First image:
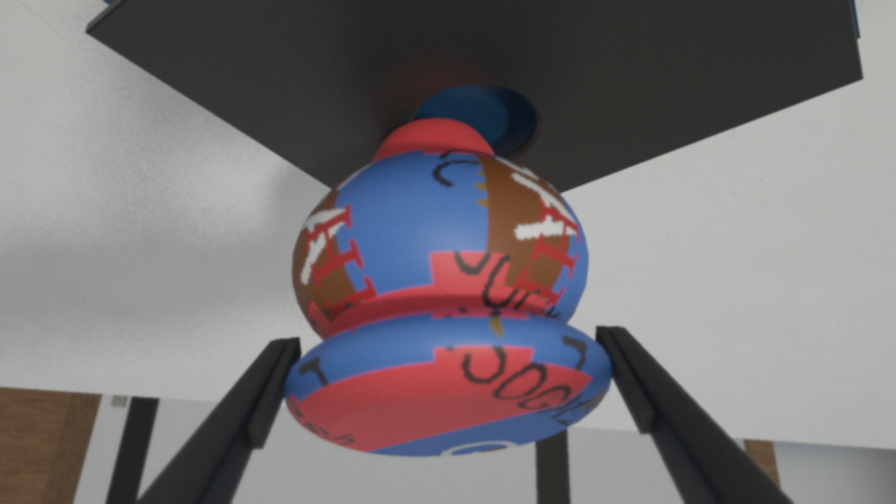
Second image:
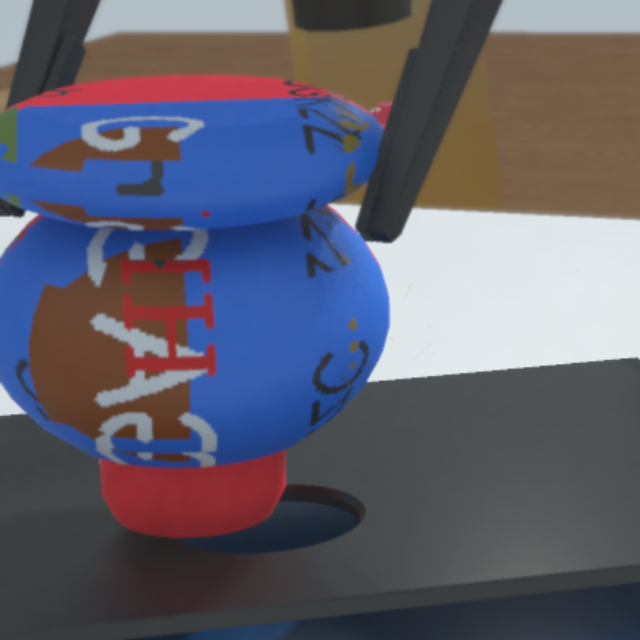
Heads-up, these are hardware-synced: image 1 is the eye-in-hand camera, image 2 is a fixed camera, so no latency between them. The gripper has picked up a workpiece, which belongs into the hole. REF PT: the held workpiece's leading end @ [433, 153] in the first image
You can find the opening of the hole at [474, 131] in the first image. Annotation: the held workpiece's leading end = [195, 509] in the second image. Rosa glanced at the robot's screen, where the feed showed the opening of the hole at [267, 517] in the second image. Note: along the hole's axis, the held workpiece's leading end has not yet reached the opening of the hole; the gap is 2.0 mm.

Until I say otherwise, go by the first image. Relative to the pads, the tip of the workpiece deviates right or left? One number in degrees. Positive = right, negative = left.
-2
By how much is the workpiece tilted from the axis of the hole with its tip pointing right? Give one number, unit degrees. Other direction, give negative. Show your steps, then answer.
Tip at [433, 153]
50 mm back along its center line: [447, 370]
If it were straight, that would be at [439, 372]
The difference has a component of 8.8 px right
At about 5.44 px/mm, that's 8.8 / 5.44 = 1.6 mm
Its rear end leans asin(1.6 / 50) = 2° that way, so its tip points left
Answer: -2
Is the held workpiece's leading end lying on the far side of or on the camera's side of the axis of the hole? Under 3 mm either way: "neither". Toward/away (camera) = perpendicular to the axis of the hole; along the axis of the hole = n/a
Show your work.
The first image: tip at [433, 153], hole at [474, 131]
The second image: tip at [195, 509], hole at [267, 517]
Let g be the gap along the axis, d the offset away from the first image's camera, and s the offset to the right in the first image
s ≈ -9.3 mm
In the first image it looks 4.2 mm out along the axis: 0.78 g + 0.63 d + 0.03 s = 4.2
In the second image it looks 2.0 mm out along the axis: 0.94 g - 0.3 d - 0.17 s = 2.0
Solving: g = 1.9 mm, d = 4.7 mm
Answer: far side
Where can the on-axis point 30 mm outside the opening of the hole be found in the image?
[482, 253]
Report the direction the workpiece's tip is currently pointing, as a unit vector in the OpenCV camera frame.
[-0.07, -0.87, 0.48]
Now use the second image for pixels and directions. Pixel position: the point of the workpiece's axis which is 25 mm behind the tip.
[189, 345]
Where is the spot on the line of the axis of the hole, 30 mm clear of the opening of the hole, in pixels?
[254, 321]
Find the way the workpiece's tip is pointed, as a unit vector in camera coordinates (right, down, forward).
[-0.01, 0.97, 0.24]
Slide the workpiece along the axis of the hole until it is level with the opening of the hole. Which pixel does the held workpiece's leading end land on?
[196, 522]
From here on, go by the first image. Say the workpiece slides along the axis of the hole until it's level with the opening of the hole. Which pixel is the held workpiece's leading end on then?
[432, 146]
